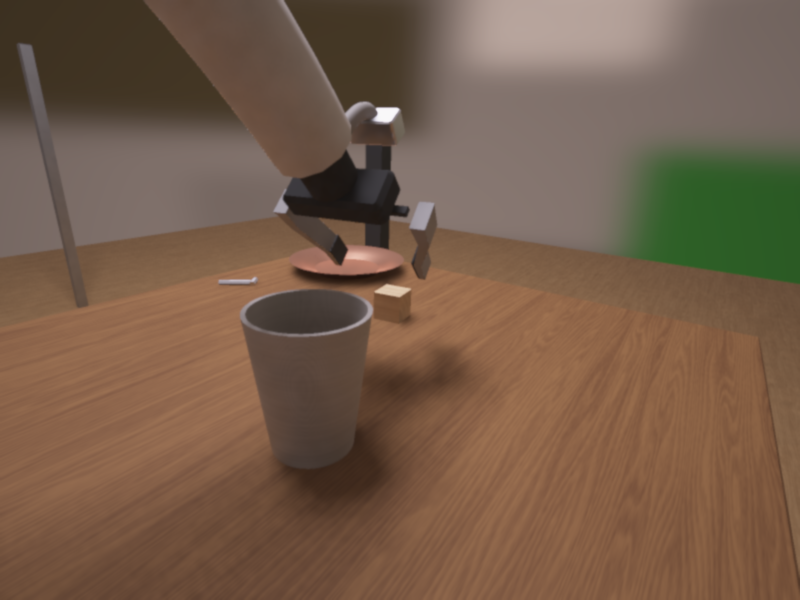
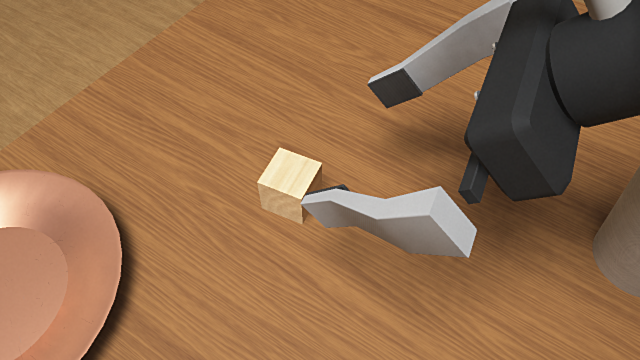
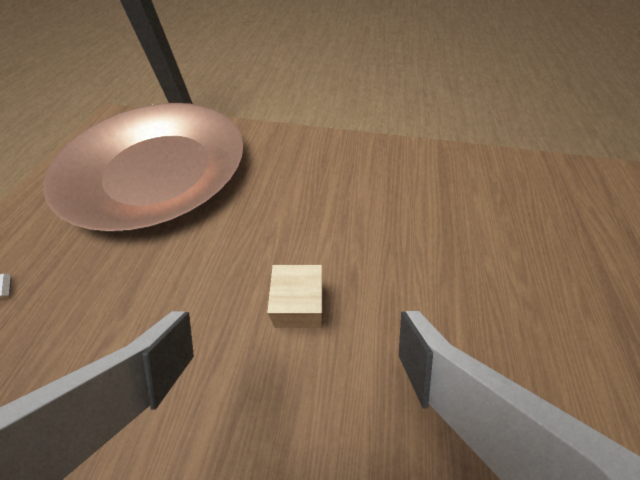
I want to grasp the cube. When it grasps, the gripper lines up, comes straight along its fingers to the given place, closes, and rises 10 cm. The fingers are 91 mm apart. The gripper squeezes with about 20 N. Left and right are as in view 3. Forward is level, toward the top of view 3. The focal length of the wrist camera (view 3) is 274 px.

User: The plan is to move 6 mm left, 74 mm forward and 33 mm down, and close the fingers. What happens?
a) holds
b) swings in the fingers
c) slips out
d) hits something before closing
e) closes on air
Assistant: e
